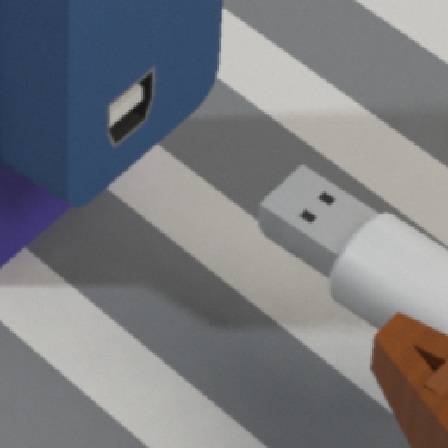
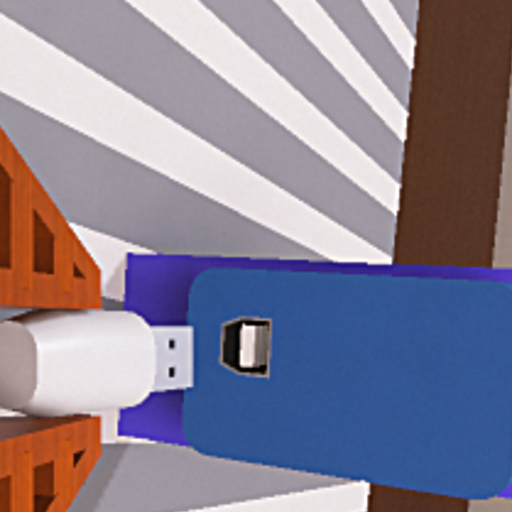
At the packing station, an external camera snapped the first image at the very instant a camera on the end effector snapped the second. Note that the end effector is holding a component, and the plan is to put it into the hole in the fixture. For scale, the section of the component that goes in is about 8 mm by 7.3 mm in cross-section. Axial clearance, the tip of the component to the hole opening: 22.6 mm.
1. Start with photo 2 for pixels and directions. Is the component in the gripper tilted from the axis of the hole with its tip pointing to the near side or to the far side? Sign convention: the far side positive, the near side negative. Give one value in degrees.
-1
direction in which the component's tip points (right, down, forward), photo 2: [0.54, 0.00, 0.84]
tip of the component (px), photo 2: (169, 356)
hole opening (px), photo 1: (130, 110)
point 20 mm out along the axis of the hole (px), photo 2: (186, 353)
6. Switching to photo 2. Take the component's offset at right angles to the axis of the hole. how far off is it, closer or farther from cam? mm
farther, 1.3 mm
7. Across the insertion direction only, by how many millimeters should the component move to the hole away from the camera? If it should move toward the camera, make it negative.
-1.3 mm
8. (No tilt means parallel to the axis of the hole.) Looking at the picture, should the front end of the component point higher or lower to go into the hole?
higher
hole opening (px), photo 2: (245, 346)
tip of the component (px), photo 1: (278, 202)
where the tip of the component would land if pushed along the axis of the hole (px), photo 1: (132, 115)
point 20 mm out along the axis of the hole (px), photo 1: (260, 186)
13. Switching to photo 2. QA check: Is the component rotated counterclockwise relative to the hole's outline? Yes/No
Yes
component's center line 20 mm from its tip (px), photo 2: (84, 361)
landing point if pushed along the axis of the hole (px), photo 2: (237, 347)
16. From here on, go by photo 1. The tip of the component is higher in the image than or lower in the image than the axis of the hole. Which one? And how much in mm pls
lower, 0.5 mm
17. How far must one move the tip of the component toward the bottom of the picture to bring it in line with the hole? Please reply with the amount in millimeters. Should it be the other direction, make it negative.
-0.5
